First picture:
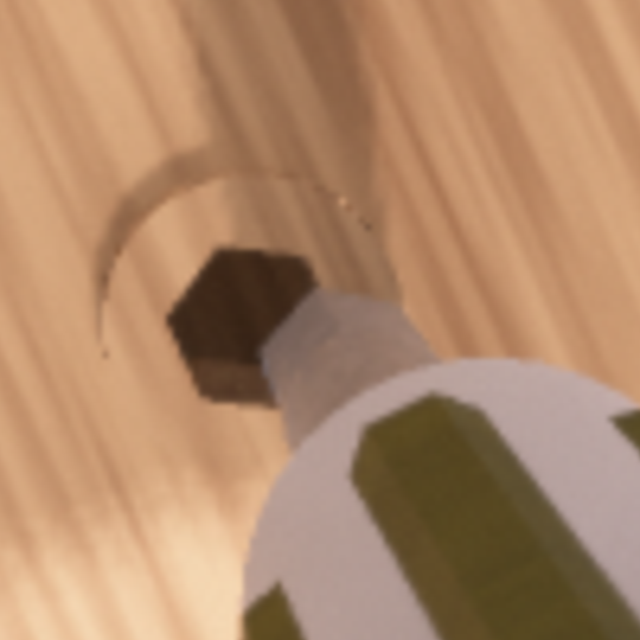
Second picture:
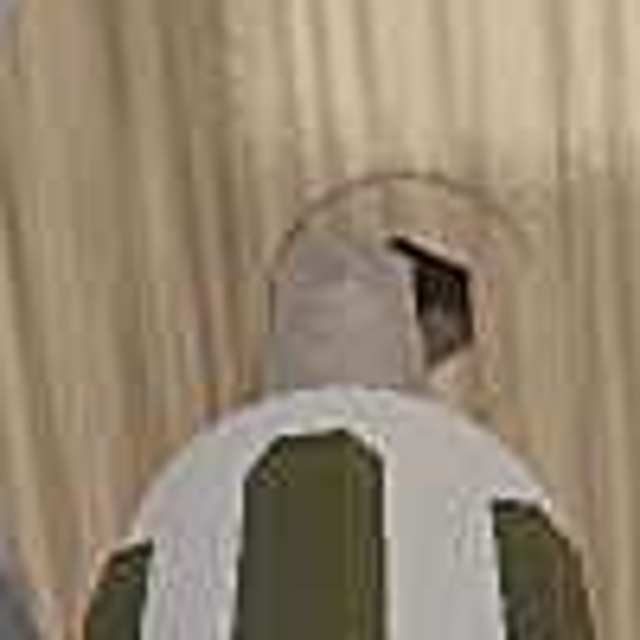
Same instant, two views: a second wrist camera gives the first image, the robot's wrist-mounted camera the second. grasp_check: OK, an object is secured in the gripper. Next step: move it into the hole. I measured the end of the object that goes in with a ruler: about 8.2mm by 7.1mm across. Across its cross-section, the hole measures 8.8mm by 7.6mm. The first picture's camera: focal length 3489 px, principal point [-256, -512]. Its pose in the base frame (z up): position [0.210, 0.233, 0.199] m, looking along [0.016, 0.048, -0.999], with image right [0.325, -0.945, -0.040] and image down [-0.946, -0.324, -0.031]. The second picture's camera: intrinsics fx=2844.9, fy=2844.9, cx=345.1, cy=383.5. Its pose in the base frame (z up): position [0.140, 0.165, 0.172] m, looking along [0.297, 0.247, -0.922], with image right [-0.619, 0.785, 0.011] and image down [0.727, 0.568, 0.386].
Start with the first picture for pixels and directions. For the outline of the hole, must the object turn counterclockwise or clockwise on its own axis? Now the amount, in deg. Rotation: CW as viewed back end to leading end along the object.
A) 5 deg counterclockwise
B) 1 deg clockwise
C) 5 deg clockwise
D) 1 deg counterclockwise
A

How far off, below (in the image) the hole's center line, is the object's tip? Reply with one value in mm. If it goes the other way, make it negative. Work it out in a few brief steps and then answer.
Leading end at [341, 365], hole at [254, 328]
Gap along the axis ≈ 3.1 mm
Pushed straight in, it lands at [332, 351]
Its miss has a component of 22.8 px down in the image
Scale that way ≈ 20.49 px/mm
Offset = 22.8 / 20.49 = 1.1 mm
Answer: 1.1

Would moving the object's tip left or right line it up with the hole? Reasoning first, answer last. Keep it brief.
Leading end at [341, 365], hole at [254, 328]
Gap along the axis ≈ 3.1 mm
Pushed straight in, it lands at [332, 351]
Its miss has a component of 78.5 px right
Scale that way ≈ 20.46 px/mm
Offset = 78.5 / 20.46 = 3.8 mm
Answer: left

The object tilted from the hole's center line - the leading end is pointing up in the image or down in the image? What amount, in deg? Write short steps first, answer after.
Leading end at [341, 365]
30 mm back along its center line: [454, 547]
If it were straight, that would be at [440, 532]
The difference has a component of 14.8 px down in the image
At about 25.45 px/mm, that's 14.8 / 25.45 = 0.6 mm
Its back end leans asin(0.6 / 30) = 1° that way, so its leading end points up in the image
Answer: up, 1 deg

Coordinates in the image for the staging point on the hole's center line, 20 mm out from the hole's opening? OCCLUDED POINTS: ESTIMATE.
[303, 425]

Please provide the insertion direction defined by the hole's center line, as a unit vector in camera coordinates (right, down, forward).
[0.04, 0.03, 1.00]

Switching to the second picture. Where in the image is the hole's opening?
[403, 311]

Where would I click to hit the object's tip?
[345, 292]

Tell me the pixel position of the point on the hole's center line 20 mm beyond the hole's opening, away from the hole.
[415, 460]

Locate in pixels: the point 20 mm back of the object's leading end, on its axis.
[345, 433]

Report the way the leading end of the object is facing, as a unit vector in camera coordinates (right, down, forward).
[0.00, -0.36, 0.93]

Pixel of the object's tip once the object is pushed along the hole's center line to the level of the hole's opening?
[344, 272]
